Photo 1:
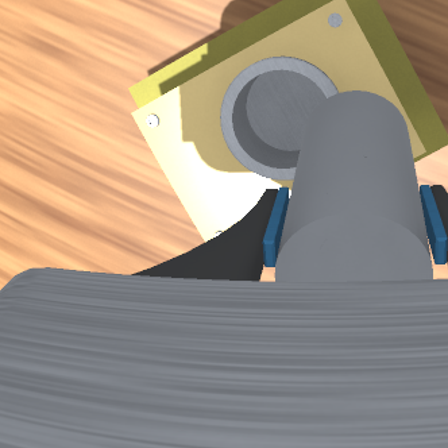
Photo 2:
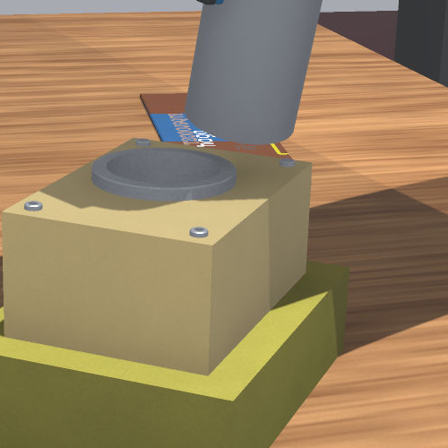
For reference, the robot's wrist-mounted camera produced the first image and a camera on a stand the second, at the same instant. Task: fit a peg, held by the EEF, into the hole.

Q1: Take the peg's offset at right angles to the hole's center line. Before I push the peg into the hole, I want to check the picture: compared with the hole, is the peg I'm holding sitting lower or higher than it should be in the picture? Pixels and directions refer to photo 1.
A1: lower

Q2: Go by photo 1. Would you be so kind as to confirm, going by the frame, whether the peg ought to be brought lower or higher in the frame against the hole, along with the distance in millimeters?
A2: Higher, 4 mm

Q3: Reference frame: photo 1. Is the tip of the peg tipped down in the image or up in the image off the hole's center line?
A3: Up

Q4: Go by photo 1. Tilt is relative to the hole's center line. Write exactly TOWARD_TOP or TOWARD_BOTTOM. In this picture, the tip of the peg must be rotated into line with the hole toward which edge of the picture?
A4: TOWARD_BOTTOM
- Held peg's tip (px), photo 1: x=356, y=139
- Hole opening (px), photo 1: x=281, y=120
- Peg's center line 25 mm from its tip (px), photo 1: x=355, y=182
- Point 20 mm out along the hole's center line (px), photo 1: x=272, y=132
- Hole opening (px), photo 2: x=164, y=166
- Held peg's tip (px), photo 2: x=239, y=118
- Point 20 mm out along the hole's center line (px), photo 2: x=166, y=91
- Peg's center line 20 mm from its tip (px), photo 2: x=253, y=49
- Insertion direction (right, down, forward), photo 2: [-0.04, 0.94, 0.35]
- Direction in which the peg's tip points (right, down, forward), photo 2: [-0.18, 0.85, 0.50]
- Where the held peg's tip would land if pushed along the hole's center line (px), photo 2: x=237, y=157
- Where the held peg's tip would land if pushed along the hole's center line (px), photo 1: x=355, y=132

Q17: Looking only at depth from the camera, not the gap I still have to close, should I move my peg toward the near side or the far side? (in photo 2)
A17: Toward the near side.

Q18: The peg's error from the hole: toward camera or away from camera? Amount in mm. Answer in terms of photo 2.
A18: Away from camera, 11 mm.
